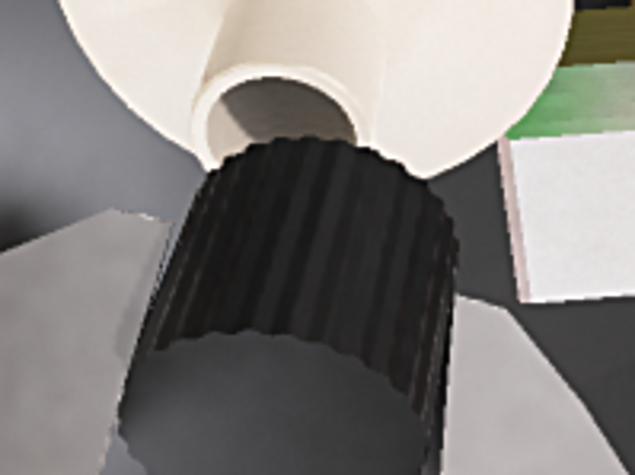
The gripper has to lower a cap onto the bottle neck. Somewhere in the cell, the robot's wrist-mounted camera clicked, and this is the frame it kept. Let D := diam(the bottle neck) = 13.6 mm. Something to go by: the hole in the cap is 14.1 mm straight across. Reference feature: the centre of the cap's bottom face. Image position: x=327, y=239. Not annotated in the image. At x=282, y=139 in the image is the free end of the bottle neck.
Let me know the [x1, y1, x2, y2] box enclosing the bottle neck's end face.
[188, 62, 373, 210]
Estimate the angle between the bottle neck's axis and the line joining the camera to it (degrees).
35
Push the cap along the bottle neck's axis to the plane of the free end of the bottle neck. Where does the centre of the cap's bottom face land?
x=345, y=137
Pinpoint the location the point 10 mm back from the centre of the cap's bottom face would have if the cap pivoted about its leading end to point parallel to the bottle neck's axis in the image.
x=310, y=338
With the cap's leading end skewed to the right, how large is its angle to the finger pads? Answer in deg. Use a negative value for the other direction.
+3
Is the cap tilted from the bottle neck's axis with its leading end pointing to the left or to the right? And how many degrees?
3° right
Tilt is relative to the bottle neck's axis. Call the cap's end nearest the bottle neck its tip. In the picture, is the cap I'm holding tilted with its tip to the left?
No
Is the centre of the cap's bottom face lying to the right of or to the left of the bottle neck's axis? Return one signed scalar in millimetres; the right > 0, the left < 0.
+4
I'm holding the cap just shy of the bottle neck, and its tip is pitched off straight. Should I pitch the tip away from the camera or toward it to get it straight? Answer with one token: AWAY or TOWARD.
AWAY
